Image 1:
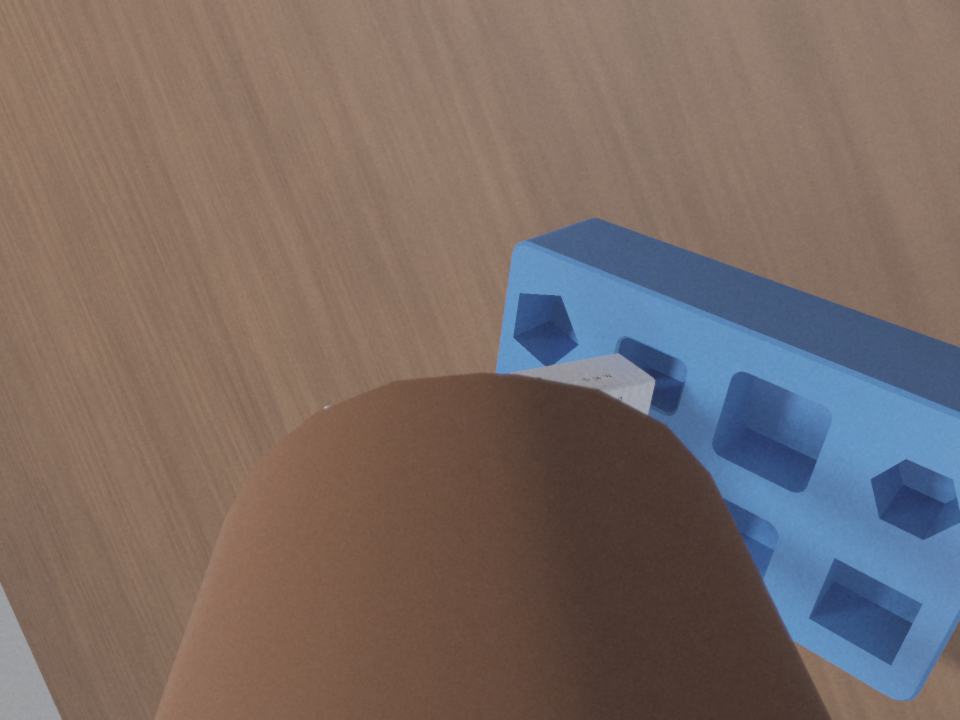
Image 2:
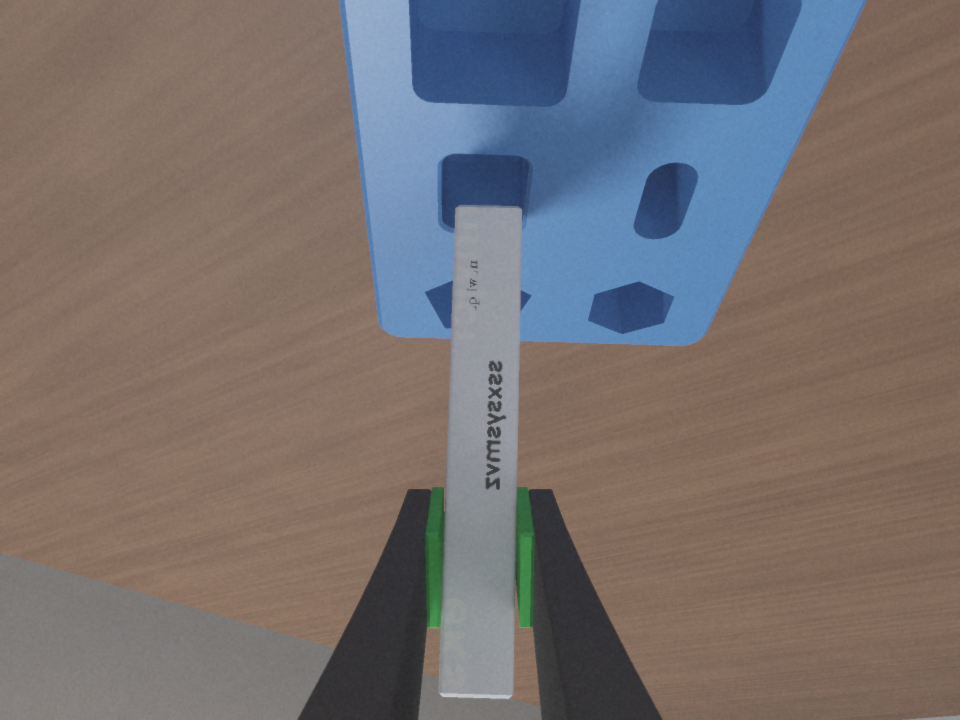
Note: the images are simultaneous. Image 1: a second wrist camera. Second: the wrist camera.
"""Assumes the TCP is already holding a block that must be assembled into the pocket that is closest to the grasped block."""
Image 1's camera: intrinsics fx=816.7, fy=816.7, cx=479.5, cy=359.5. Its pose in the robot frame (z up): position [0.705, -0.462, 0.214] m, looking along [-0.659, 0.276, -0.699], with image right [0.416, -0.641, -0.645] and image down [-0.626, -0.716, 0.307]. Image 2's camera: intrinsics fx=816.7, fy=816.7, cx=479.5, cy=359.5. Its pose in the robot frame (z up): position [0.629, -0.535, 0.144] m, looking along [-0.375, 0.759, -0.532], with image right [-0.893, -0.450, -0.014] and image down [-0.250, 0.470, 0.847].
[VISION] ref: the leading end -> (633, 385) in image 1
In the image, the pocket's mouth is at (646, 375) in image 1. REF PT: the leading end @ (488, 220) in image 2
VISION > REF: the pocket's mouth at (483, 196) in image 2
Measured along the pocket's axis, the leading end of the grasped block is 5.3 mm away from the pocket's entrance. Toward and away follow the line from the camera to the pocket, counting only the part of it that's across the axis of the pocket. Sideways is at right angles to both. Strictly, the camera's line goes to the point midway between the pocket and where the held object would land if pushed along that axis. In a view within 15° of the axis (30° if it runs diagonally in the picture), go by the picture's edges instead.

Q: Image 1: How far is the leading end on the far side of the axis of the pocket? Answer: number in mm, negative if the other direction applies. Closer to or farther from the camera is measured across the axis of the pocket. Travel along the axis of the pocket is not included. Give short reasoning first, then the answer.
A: Image 1: leading end at (633, 385), pocket at (646, 375)
Image 2: leading end at (488, 220), pocket at (483, 196)
Let g be the gap along the axis, d the offset away from image 1's camera, and s the offset downward in image 1
s ≈ 0.1 mm
In image 1 it looks 4.1 mm out along the axis: 0.59 g + 0.81 d = 4.1
In image 2 it looks 1.0 mm across the axis (right is positive): 0.78 d + 0.63 s = 1.0
Solving: g = 5.3 mm, d = 1.2 mm
Final answer: 1.2
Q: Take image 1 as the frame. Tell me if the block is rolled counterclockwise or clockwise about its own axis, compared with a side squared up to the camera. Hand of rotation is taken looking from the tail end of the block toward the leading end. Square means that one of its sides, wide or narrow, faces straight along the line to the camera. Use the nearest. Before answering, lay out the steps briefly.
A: Across its leading end, its midline runs from (630, 402) to (637, 367)
Square to the camera, that would run from (637, 404) to (629, 365)
So it's rolled about 35° clockwise
Final answer: Clockwise
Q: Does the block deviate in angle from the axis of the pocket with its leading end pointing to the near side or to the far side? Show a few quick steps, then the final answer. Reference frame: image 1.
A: Leading end at (633, 385)
10 mm back along its center line: (602, 391)
If it were straight, that would be at (613, 398)
The difference has a component of 6.6 px to the far side
At about 3.08 px/mm, that's 6.6 / 3.08 = 2.1 mm
Its tail end leans asin(2.1 / 10) = 12° that way, so its leading end points to the near side
Final answer: Near side
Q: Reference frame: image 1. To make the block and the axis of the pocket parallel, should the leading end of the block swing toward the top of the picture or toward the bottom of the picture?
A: Up
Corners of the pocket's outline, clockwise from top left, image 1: (620, 335), (687, 364), (673, 416), (609, 386)
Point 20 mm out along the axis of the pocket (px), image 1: (606, 401)
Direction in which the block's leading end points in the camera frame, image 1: [0.87, -0.15, 0.47]
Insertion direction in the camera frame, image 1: [0.65, -0.31, 0.70]
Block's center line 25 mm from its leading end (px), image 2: (485, 352)
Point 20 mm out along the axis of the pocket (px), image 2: (482, 281)
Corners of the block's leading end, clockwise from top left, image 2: (459, 204), (518, 206), (515, 235), (461, 233)
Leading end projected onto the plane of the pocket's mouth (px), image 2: (489, 199)
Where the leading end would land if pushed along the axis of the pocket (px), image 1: (643, 378)
